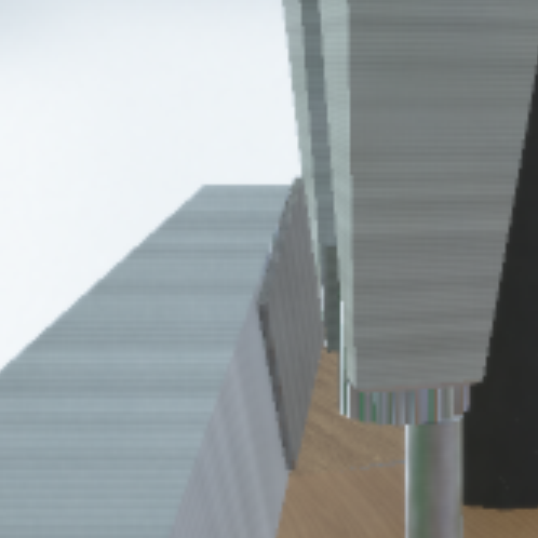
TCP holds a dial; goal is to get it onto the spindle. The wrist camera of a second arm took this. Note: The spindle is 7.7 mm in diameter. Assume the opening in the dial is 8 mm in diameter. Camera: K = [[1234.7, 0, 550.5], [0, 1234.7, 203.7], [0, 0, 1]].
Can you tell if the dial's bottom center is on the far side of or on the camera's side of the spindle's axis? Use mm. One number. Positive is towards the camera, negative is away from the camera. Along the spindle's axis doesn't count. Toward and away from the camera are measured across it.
1.1

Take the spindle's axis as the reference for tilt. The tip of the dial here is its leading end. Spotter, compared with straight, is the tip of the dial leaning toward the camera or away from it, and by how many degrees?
Away from the camera, 2°

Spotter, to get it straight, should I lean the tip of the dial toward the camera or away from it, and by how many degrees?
Toward the camera, 2°

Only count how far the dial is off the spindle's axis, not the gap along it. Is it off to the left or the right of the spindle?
left
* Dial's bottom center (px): (404, 406)
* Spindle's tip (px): (433, 416)
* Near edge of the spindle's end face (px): (433, 424)
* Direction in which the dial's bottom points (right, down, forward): [-0.01, 0.99, 0.12]
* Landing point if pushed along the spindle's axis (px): (404, 419)
